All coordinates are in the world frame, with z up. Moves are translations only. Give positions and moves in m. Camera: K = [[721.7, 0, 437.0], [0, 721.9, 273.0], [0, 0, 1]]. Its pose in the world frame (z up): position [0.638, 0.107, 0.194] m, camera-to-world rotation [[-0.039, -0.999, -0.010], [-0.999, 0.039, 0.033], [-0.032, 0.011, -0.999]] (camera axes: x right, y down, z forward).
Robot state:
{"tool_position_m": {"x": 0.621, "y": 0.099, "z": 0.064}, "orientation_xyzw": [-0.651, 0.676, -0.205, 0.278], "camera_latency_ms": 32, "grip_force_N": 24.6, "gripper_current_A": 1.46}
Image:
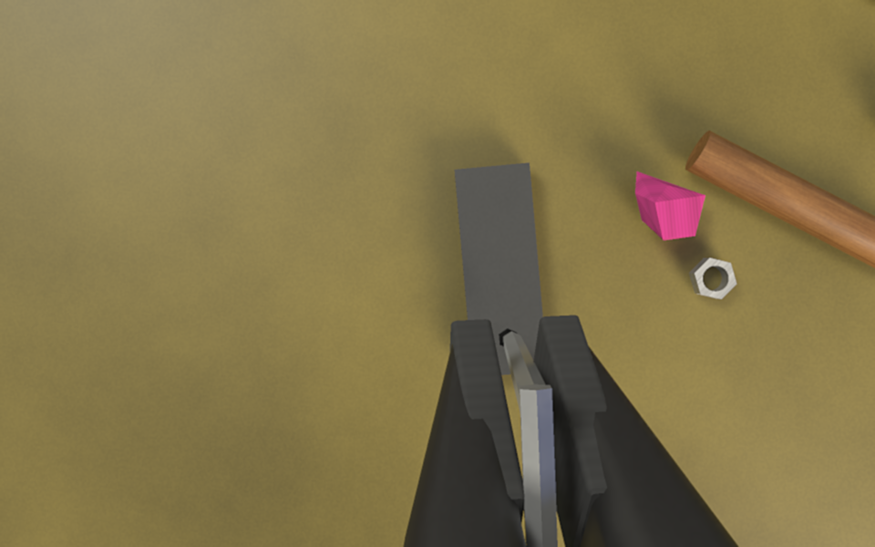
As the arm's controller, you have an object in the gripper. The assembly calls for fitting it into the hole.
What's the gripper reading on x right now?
0.621
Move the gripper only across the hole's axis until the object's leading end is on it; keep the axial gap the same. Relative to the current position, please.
{"x": 0.000, "y": 0.000, "z": 0.000}
